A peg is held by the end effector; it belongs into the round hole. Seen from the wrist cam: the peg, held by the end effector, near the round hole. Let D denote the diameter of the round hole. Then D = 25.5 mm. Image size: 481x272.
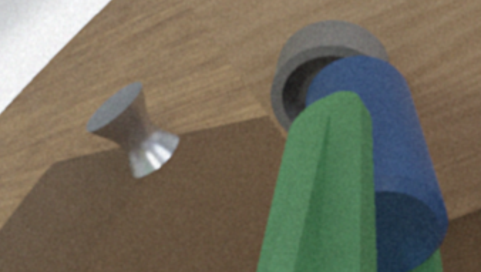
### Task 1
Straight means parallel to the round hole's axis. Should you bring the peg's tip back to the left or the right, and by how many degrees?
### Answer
The right, 4°
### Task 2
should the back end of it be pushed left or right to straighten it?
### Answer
left
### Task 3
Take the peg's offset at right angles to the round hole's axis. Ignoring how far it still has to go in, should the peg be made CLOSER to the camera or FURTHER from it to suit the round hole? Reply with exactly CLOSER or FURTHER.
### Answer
FURTHER
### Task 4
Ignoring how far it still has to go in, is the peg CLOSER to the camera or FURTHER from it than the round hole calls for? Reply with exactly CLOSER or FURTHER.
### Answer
CLOSER
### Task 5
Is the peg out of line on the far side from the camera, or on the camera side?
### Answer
On the camera side, 4.1 mm.
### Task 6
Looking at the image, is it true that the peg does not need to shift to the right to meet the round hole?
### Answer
Yes
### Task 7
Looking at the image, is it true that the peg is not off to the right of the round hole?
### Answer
No
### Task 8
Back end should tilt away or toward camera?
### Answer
away
